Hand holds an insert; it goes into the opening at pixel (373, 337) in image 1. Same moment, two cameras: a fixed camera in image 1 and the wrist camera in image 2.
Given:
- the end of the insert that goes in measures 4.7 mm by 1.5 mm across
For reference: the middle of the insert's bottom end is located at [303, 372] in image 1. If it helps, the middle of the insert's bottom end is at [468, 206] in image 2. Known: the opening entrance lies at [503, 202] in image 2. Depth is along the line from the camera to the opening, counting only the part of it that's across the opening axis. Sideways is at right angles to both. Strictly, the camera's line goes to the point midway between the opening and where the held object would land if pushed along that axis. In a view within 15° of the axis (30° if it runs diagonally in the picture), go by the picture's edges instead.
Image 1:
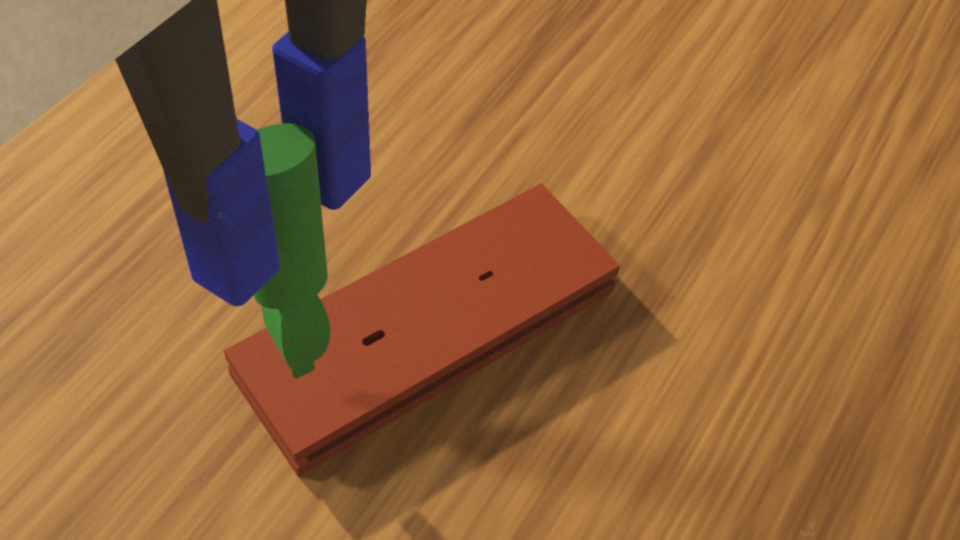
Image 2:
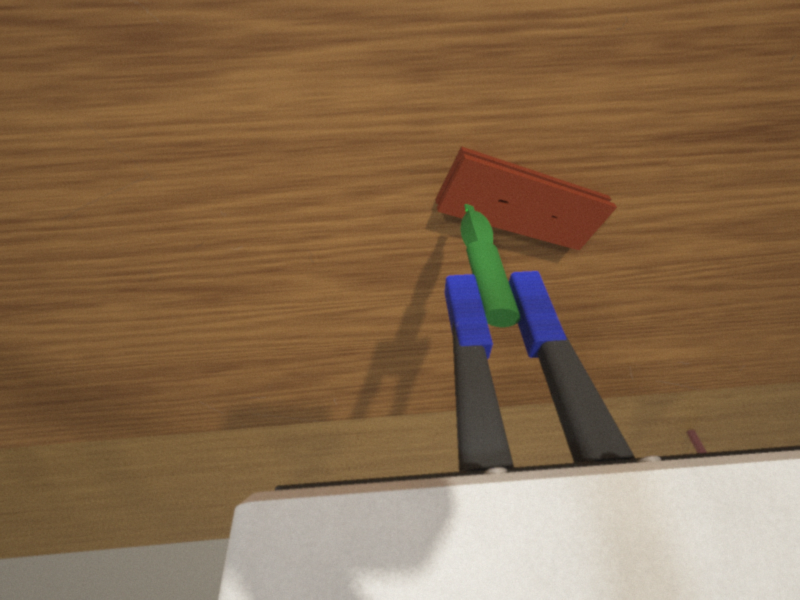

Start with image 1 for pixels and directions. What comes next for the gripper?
Twist the insert 3.7 degrees anticlockwise, as seen from its rear end. Shift the insert 14.3 mm to the right and 10.5 mm away from the viewer. Then push it straight in.
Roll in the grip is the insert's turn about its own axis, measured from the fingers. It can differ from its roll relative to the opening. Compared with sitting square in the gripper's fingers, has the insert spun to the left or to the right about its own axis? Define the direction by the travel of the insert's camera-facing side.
Left
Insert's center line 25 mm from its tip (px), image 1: [292, 298]
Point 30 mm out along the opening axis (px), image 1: [369, 248]
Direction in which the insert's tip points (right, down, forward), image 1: [-0.05, 0.59, 0.81]
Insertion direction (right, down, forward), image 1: [-0.05, 0.59, 0.81]
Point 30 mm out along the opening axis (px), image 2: [520, 245]
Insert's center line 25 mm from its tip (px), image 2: [479, 243]
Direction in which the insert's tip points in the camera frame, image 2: [-0.07, -0.74, 0.66]
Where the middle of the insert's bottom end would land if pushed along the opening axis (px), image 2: [466, 197]
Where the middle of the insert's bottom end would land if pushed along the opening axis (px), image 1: [306, 389]
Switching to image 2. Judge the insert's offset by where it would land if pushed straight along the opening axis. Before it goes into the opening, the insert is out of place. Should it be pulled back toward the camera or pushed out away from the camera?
Pushed out
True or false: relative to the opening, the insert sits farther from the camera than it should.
False
